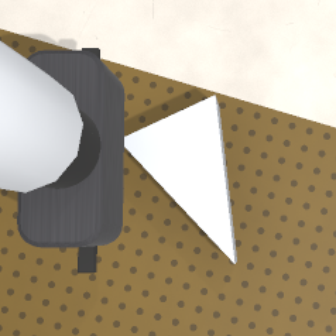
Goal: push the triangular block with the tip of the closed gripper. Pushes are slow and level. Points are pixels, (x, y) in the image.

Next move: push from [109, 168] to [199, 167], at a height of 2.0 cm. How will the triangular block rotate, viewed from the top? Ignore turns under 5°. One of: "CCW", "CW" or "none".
CW
